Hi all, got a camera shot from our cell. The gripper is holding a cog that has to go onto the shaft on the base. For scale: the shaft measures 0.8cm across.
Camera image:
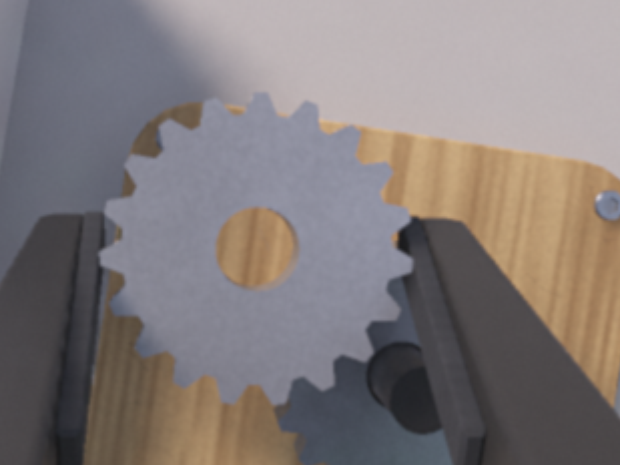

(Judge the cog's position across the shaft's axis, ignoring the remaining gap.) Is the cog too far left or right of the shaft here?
left
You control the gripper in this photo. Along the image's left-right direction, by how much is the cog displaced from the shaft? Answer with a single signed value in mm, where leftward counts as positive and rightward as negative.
+20 mm
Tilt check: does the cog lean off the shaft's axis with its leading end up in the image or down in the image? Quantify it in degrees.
2° down
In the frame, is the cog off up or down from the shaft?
up
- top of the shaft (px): [423, 400]
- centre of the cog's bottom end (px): [252, 246]
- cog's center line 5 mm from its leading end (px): [255, 247]
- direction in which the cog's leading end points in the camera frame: [-0.06, 0.00, 1.00]
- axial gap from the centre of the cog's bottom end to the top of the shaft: 1 mm
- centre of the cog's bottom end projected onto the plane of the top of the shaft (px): [252, 245]
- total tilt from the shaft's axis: 2°
